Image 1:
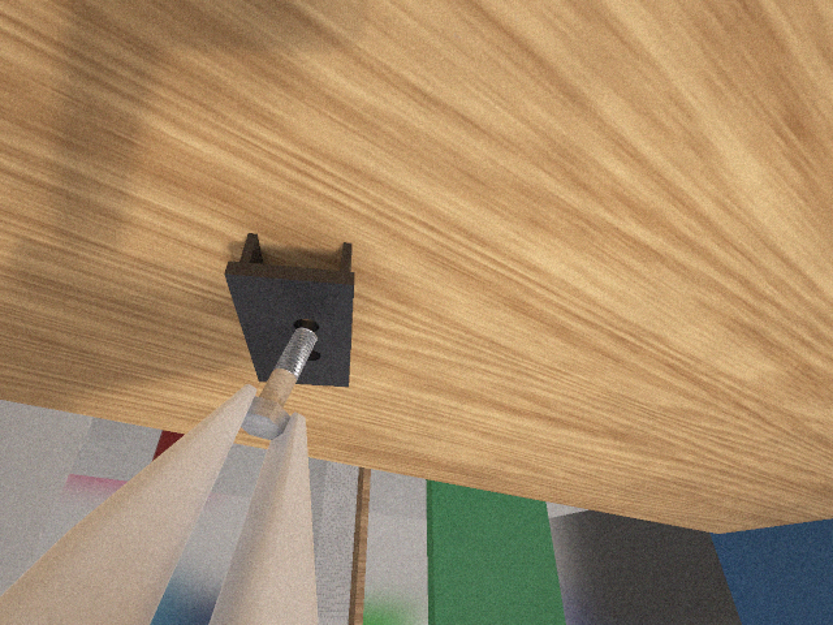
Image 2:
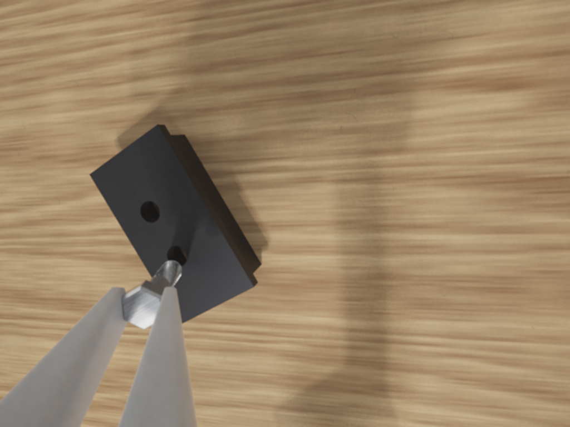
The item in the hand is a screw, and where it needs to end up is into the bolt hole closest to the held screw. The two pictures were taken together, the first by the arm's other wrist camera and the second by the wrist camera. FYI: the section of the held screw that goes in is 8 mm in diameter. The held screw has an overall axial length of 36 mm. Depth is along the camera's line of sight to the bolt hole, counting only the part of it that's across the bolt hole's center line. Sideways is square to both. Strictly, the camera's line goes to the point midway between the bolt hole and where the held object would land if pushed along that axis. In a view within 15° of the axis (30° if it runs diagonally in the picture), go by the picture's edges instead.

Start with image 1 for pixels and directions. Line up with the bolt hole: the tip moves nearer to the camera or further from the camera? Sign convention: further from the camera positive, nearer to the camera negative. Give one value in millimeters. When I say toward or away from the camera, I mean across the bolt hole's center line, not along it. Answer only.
4

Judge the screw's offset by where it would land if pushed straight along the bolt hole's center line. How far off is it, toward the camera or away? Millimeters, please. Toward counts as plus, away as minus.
+4 mm

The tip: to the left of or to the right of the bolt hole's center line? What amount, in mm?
0 mm

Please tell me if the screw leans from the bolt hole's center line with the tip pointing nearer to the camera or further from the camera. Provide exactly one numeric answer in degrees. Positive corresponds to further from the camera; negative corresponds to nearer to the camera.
6.1

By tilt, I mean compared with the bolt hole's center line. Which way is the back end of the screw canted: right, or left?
It's canted left.

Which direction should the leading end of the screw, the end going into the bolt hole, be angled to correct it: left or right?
left
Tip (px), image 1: (306, 335)
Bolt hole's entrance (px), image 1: (306, 326)
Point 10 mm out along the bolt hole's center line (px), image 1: (302, 350)
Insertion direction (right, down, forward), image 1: [-0.01, -0.82, 0.58]
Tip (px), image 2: (172, 269)
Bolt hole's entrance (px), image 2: (176, 256)
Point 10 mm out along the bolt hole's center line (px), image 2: (163, 264)
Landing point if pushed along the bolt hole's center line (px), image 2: (179, 264)
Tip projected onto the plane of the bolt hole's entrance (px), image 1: (308, 320)
